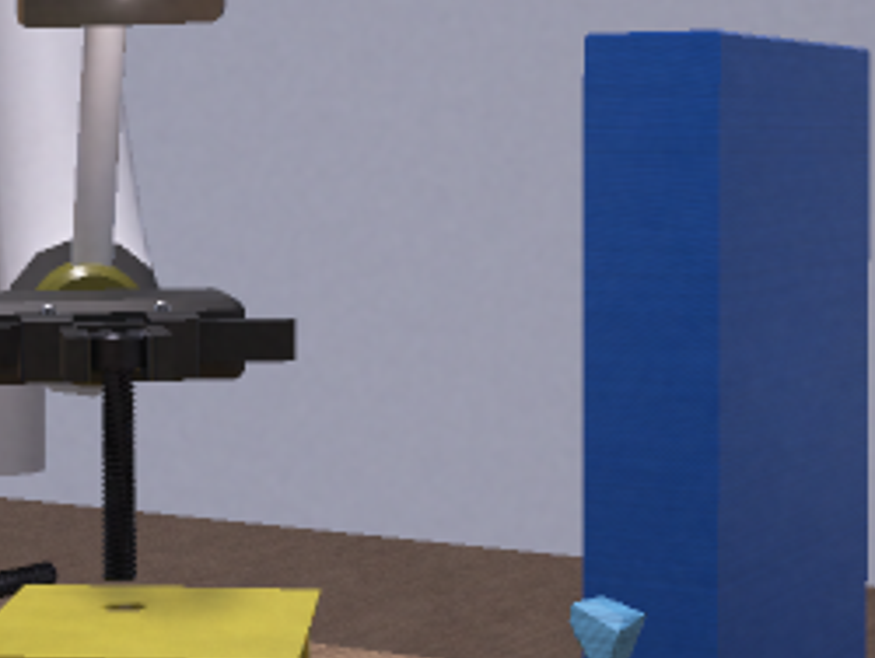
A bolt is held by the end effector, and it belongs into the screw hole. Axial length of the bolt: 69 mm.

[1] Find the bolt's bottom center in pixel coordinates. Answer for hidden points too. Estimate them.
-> (120, 578)
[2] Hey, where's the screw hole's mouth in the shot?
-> (123, 606)
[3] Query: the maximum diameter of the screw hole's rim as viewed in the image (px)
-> 39
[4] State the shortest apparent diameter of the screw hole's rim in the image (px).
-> 8
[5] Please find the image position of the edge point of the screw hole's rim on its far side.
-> (123, 602)
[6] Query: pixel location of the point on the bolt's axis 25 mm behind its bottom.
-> (119, 489)
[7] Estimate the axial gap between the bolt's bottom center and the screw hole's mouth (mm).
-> 8.7
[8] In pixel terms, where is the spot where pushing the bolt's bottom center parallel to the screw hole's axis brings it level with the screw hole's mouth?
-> (120, 609)
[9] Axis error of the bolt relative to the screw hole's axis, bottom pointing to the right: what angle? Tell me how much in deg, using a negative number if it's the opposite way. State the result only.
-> 1
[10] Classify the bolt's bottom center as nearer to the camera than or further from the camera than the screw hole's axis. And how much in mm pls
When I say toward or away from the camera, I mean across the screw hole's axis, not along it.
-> Hard to tell from this view: somewhere between 17.0 mm nearer and 4.0 mm further. I'd look again from closer, or from another side.
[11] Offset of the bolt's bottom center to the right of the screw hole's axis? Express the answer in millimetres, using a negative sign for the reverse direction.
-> -1.0
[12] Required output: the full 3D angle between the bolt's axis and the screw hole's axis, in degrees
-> 1
